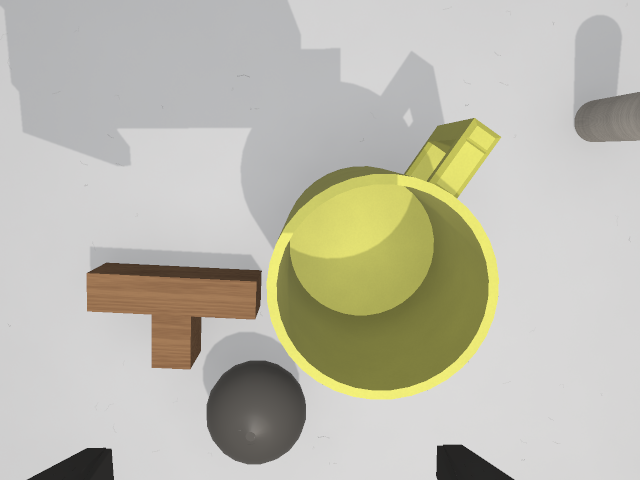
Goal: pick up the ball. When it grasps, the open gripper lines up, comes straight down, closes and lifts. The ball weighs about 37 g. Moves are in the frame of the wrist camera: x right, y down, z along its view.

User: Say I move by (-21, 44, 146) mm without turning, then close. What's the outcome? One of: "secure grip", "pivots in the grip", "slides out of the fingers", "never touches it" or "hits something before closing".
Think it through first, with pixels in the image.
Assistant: Open fingertips: (183, 431) and (329, 430)
Their height above the table: 29 mm
Way in: clear.
The fingers overlap it by 19 mm from their tips.
Width at the pads: 46 mm
Once gripped, the pads press on it about 20° from head-on.
Weight: about 37 g
Center of mass: (256, 410), 8 mm horizontally from the middle of where it's gripped
The pads can hold that.
Answer: secure grip

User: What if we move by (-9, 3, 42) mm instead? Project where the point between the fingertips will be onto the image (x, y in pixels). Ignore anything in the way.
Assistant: (256, 414)

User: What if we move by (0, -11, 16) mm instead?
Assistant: (280, 393)

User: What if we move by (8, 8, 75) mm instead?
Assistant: (315, 400)

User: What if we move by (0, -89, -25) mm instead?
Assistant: (263, 15)

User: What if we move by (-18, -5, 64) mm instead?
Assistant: (236, 370)
